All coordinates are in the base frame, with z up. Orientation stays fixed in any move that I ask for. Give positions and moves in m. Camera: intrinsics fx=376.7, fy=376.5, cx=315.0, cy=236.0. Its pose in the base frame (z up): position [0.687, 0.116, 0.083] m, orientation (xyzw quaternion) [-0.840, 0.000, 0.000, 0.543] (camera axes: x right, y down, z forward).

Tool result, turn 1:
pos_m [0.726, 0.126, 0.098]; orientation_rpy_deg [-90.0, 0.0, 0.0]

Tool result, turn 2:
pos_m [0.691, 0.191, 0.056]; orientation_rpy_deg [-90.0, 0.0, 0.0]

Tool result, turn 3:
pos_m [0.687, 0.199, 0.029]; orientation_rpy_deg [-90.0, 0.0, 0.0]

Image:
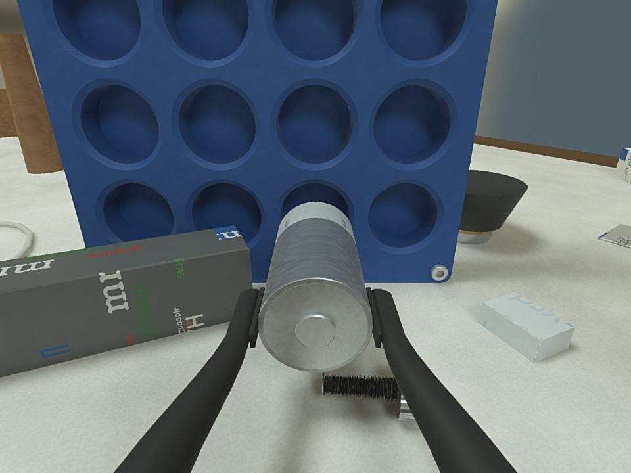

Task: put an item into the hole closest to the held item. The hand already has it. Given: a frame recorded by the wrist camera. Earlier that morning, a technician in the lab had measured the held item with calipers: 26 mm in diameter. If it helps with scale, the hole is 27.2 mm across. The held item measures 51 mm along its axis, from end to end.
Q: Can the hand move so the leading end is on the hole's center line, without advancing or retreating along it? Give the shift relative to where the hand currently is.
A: [0.000, 0.000, 0.000]
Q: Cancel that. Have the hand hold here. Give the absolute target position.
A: [0.687, 0.199, 0.029]
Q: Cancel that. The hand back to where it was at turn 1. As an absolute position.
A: [0.726, 0.126, 0.098]
